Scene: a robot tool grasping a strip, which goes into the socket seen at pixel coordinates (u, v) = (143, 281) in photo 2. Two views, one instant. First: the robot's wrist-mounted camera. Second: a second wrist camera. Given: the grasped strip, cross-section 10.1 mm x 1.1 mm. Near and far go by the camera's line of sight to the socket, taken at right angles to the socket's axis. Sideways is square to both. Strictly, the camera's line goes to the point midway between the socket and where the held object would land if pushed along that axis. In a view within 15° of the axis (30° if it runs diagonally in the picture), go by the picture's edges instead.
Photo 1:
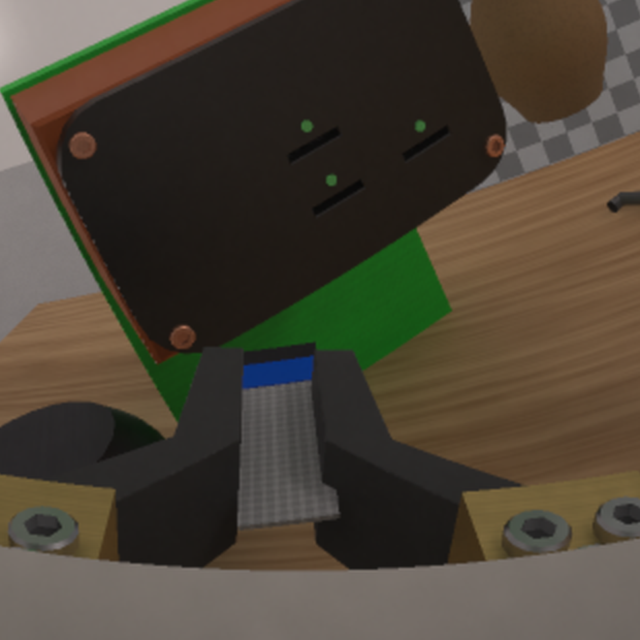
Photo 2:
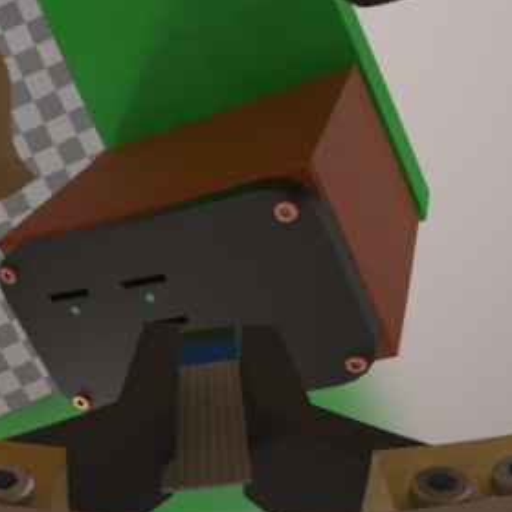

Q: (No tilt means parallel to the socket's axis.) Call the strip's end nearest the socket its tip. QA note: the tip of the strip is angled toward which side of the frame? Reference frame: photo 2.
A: Left
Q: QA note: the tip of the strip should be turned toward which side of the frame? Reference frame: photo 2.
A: Right
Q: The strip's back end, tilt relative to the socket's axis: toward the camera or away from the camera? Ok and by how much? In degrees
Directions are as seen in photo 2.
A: Toward, 17°
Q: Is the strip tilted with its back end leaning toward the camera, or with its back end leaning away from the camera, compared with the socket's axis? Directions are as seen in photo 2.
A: Toward
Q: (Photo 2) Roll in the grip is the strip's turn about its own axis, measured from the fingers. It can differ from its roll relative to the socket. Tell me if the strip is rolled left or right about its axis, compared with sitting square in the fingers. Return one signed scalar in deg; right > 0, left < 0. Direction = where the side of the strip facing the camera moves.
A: -11
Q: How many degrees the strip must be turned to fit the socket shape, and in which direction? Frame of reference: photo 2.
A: 16° counterclockwise
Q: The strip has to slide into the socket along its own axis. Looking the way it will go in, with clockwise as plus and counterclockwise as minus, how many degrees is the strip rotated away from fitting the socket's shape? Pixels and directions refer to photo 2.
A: +16°
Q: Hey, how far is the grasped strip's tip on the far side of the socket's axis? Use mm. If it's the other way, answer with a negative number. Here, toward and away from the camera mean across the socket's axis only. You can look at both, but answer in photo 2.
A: -24.0
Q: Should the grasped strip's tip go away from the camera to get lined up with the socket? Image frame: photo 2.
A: Yes
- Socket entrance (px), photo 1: x=339, y=198
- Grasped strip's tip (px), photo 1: x=279, y=350
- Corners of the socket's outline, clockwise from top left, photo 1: x=313, y=209, x=361, y=180, x=364, y=187, x=316, y=216
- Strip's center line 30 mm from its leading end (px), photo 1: x=286, y=478
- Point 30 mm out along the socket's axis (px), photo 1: x=425, y=230
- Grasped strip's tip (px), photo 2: x=202, y=332
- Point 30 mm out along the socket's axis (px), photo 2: x=77, y=365
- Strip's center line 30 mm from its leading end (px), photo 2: x=205, y=447
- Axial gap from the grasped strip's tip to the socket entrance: 30.8 mm
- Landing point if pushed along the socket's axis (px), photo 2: x=254, y=240
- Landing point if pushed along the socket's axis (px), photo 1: x=214, y=290
